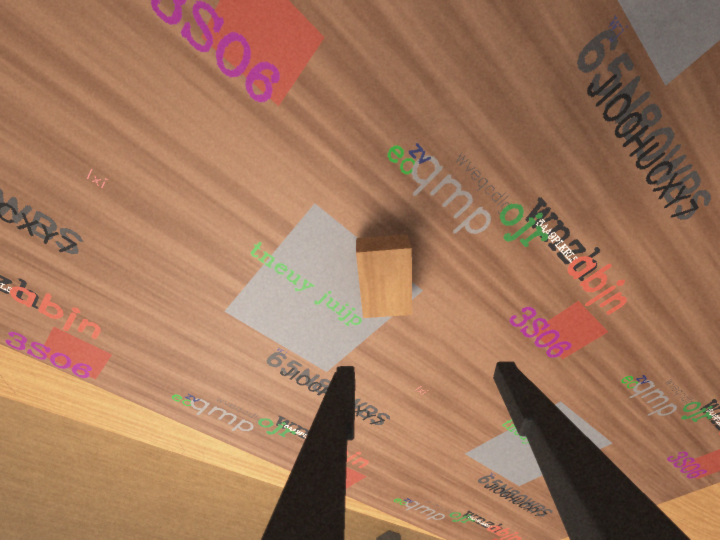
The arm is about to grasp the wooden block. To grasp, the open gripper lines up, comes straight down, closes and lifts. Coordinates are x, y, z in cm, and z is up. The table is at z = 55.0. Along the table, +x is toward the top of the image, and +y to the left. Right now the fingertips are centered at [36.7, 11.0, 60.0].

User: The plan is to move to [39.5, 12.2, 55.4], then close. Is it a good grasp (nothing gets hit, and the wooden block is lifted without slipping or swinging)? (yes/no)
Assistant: yes
